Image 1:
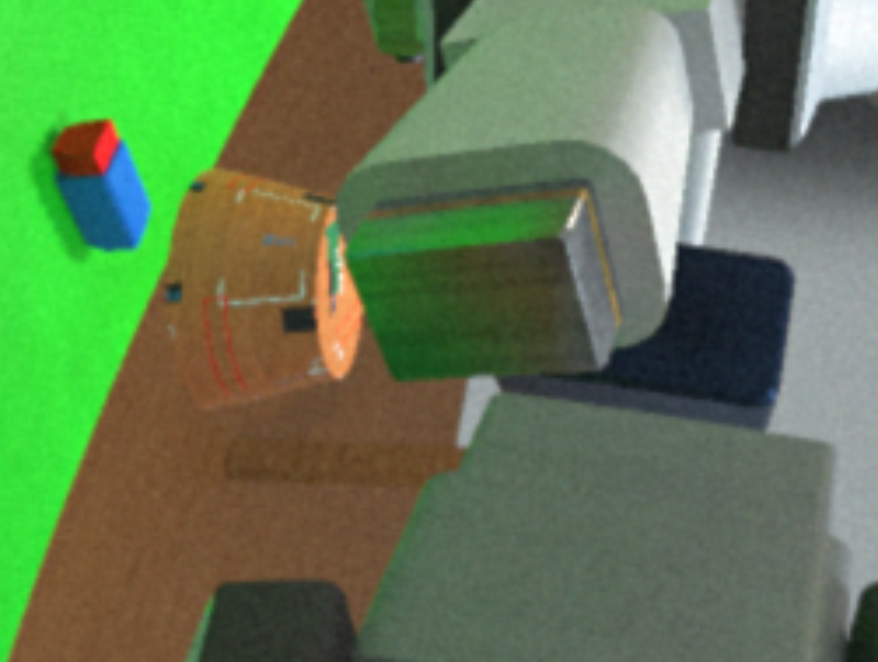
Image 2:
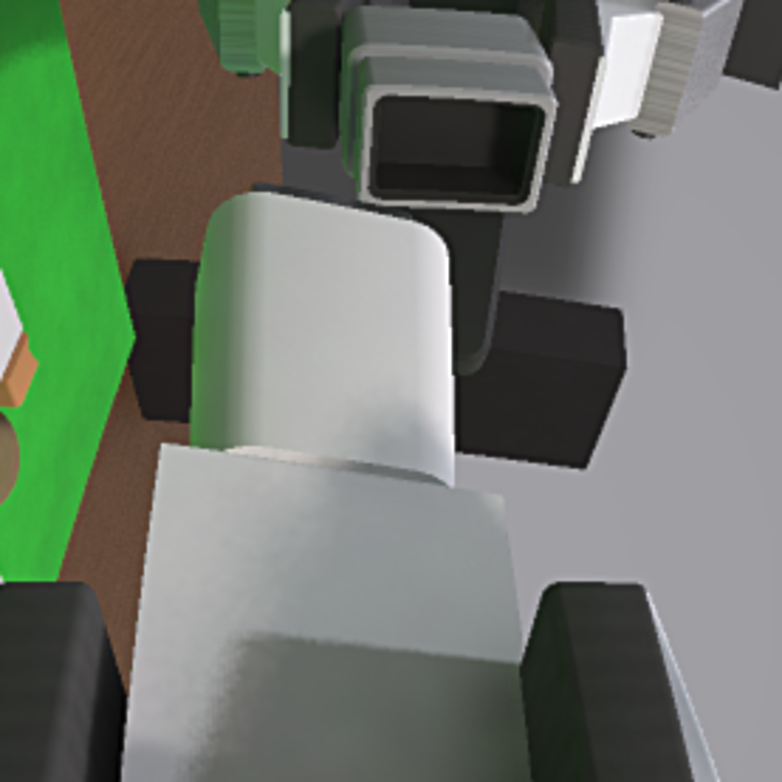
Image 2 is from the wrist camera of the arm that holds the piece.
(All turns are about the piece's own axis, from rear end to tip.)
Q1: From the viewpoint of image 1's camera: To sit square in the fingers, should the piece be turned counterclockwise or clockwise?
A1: clockwise
